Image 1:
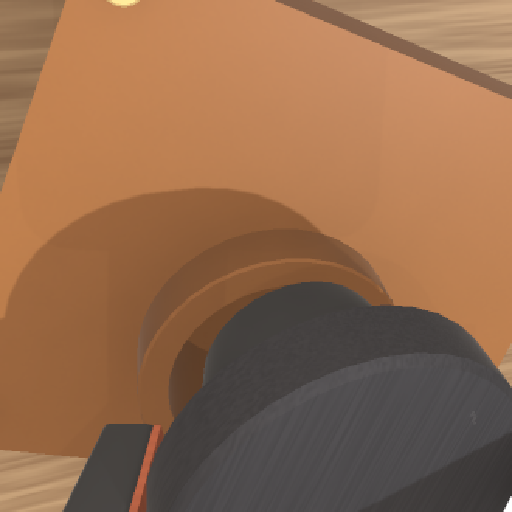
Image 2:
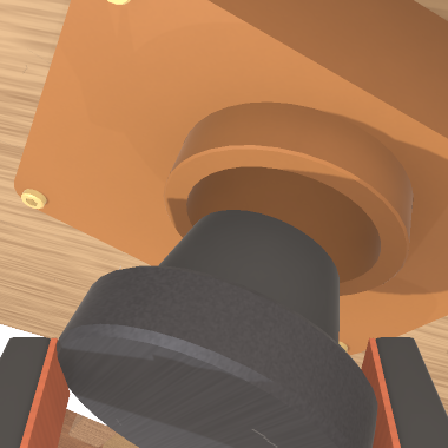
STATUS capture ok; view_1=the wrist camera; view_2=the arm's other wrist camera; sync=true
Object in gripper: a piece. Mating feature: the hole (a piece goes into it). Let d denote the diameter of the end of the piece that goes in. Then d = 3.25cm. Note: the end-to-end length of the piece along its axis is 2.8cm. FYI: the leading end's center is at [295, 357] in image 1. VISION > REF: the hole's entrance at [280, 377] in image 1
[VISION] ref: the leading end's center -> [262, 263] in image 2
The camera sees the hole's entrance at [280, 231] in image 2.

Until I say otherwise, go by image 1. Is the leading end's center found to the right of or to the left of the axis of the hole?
right
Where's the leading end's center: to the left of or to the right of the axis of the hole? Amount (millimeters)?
3.0 mm right
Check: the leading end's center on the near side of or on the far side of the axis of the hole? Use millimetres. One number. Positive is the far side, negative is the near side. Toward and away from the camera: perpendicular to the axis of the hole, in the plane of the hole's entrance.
-5.5
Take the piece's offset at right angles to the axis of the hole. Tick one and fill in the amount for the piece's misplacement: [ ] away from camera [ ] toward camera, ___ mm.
Toward camera, 5.5 mm
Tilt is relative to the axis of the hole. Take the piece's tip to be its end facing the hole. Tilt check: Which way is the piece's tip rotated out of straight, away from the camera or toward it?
The tip is rotated 5° toward the camera.
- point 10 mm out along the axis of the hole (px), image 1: [292, 424]
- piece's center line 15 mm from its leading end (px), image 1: [327, 434]
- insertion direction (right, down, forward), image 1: [-0.32, -0.35, 0.88]
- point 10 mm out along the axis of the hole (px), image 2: [266, 286]
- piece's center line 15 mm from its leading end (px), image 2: [231, 344]
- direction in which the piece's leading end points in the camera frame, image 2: [0.33, -0.61, 0.72]
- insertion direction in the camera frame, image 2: [0.26, -0.68, 0.69]
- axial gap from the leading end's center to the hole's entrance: 3.1 mm
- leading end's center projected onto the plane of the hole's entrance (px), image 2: [267, 247]
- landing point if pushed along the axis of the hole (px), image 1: [291, 344]
